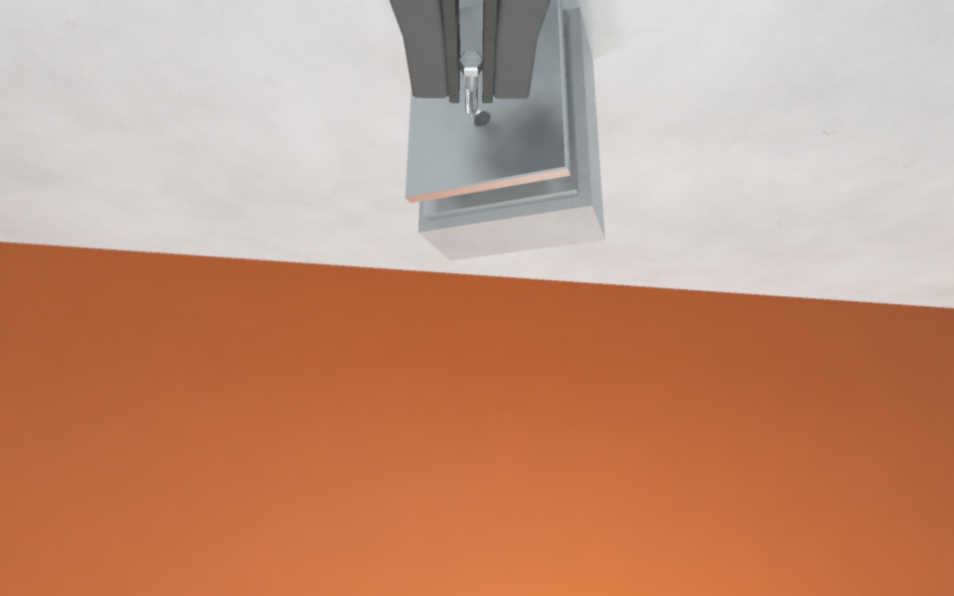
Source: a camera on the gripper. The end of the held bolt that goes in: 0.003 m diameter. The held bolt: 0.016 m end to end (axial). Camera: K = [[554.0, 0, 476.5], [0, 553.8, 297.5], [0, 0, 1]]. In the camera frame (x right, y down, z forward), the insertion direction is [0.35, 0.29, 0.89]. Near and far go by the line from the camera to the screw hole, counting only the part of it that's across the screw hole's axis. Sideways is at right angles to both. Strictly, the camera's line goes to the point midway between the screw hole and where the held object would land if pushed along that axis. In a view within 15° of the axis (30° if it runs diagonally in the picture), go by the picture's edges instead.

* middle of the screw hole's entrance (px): (481, 117)
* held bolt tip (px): (471, 109)
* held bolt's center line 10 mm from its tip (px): (471, 80)
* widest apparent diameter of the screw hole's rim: 18 px
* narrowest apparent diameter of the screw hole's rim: 14 px
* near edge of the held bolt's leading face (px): (474, 114)
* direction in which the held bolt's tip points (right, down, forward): [0.00, 0.29, 0.96]
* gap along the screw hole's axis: 2.3 mm
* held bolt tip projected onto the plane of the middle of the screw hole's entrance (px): (475, 115)
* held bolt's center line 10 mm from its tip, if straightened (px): (454, 82)
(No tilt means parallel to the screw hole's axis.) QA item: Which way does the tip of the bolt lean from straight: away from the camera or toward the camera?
The tip leans 10° away from the camera.
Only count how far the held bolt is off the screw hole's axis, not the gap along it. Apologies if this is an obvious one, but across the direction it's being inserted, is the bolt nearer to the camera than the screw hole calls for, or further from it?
further
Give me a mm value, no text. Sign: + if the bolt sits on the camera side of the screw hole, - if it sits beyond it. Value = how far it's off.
-1.7
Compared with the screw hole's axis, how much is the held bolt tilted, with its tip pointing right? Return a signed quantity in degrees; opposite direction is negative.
-18
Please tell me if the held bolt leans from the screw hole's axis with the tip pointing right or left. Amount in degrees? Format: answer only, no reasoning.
18° left
